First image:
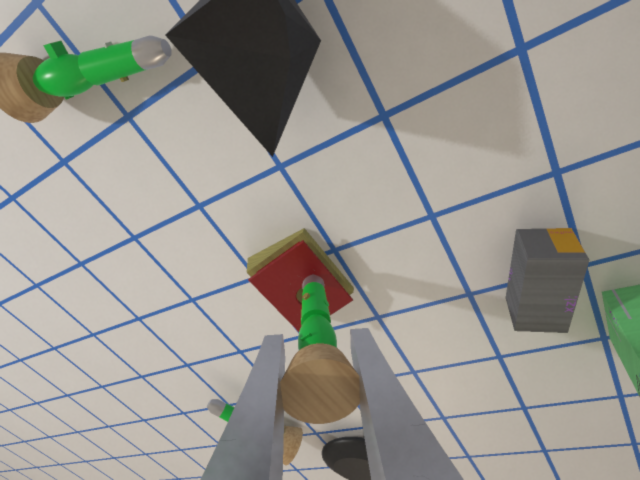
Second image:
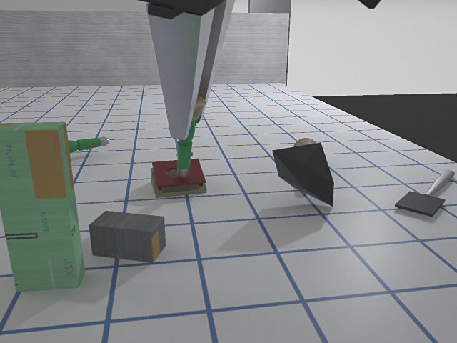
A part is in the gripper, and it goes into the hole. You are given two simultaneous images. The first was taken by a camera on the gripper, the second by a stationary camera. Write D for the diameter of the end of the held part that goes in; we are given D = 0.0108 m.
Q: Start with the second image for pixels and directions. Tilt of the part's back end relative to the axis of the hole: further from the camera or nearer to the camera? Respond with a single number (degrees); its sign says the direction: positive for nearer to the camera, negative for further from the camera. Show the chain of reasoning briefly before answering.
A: If it were straight, the part would be seen about 50° from end-on
It's seen about 53° from end-on
Its back end leans 53 - 50 = 3° further from the camera, so its leading end points nearer to the camera
=> -3

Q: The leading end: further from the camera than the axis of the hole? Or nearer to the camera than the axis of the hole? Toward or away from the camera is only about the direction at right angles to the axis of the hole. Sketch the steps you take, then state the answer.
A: The second image: leading end at x=182, y=175, hole at x=173, y=172
The first image: leading end at x=313, y=279, hole at x=308, y=296
Let g be the gap along the axis, d the offset away from the second image's camera, and s the offset to the right in the second image
s ≈ 8.5 mm
In the second image it looks -3.3 mm out along the axis: 0.77 g + 0.63 d - 0.01 s = -3.3
In the first image it looks 3.5 mm across the axis (right is positive): -0.94 d - 0.34 s = 3.5
Solving: g = 1.4 mm, d = -6.8 mm
=> Nearer
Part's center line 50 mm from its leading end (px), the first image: x=317, y=343
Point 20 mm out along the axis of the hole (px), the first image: x=311, y=318
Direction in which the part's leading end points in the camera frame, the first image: [-0.05, -0.41, 0.91]
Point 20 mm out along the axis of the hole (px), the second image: x=174, y=154
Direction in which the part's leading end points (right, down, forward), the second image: [-0.12, 0.80, 0.59]
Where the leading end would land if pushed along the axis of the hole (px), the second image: x=182, y=177
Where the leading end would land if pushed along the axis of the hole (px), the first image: x=312, y=278

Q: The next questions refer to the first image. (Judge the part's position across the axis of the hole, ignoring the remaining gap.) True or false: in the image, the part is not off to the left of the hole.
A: True
